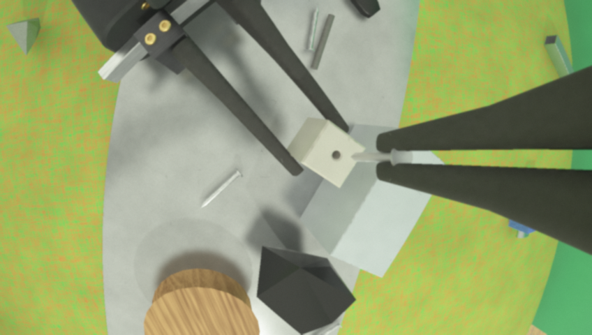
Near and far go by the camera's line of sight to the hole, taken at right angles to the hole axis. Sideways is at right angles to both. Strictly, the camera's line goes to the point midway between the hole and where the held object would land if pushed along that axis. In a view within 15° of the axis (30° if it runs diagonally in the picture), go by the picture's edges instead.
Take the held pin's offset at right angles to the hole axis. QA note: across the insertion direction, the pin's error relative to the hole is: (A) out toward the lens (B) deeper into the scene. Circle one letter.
B
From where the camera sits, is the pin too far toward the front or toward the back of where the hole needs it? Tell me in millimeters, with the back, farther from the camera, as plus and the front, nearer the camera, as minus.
+4.4 mm
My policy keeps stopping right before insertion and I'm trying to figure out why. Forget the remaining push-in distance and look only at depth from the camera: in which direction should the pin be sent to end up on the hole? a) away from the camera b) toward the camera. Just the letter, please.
b
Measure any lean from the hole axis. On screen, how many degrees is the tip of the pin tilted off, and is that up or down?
9°, down
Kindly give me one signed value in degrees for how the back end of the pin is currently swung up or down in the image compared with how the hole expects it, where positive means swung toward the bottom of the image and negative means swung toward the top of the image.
-9°
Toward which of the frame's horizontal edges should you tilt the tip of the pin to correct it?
Toward the top edge
